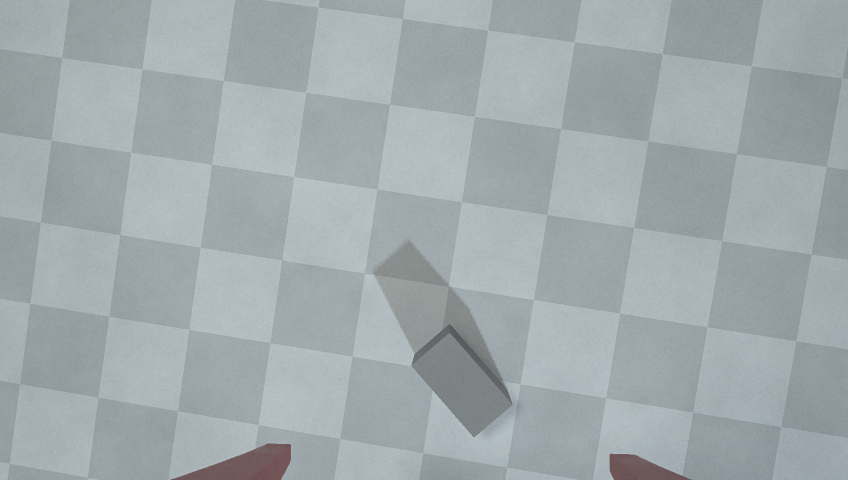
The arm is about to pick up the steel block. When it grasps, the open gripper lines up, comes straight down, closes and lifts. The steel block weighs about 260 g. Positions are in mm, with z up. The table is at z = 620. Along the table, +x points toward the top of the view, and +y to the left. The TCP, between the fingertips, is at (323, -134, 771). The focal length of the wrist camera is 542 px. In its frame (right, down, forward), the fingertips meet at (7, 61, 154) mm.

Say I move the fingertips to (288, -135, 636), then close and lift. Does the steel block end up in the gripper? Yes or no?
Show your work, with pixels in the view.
Open fingertips: (368, 411) and (537, 415)
Their height above the table: 16 mm
Way in: clear.
The fingers overlap it by 10 mm from their tips.
They meet a corner or a slope.
That's too steep for friction to hold.
Answer: No

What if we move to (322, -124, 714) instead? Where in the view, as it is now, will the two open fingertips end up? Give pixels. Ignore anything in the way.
(308, 393) and (539, 399)

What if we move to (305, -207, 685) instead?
(513, 413) and (722, 418)

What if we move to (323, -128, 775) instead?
(267, 456) and (591, 466)
